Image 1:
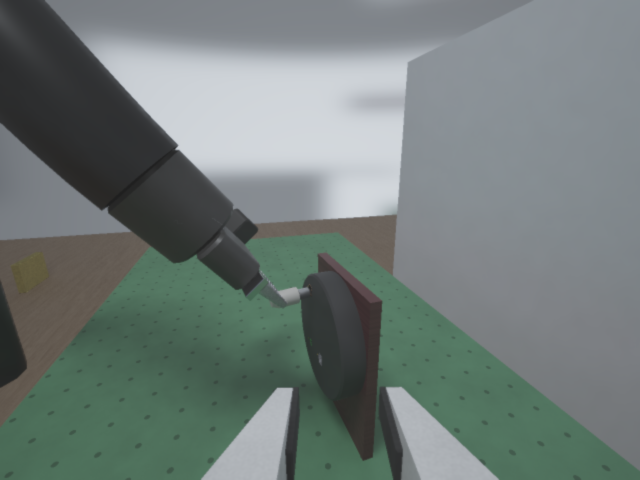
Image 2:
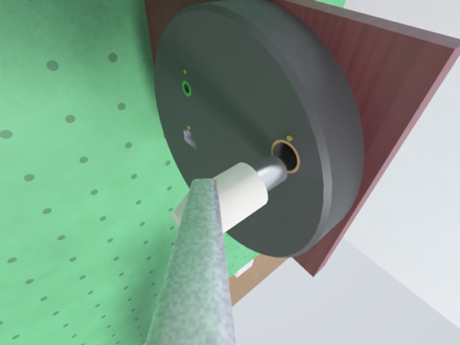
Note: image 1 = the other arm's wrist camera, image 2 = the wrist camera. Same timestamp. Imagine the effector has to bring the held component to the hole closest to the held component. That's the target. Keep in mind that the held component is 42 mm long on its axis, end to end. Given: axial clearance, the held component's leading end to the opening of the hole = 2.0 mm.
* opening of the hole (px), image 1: [310, 290]
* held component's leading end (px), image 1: [309, 292]
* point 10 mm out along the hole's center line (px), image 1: [301, 291]
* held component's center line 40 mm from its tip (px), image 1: [272, 301]
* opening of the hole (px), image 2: [284, 156]
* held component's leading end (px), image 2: [279, 165]
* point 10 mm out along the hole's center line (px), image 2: [265, 168]
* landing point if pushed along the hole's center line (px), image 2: [283, 163]
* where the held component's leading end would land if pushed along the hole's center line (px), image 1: [311, 291]

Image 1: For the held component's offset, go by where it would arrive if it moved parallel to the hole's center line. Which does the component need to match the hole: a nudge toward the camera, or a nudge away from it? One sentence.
It needs a nudge away from the camera.

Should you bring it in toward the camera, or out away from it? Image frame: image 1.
Out away from it

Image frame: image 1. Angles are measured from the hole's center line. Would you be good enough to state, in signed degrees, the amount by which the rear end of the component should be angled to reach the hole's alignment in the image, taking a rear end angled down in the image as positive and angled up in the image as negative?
-4.6°

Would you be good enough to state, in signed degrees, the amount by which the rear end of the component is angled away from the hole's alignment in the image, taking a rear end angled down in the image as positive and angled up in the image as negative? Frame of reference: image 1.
+4.6°

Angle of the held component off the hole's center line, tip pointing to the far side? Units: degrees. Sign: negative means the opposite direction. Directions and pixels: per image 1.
+3.6

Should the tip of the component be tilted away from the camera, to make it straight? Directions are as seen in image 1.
No

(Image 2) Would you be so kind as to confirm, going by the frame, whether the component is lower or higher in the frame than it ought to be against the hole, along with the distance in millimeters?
Lower, 1.9 mm

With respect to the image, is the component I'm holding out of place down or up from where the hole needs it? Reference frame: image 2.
down

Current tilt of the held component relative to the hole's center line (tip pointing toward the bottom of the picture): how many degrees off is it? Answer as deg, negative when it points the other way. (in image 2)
-0.7

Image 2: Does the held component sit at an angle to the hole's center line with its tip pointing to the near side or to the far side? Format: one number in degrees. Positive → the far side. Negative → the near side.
-5.8

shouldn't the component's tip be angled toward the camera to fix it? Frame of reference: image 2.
no
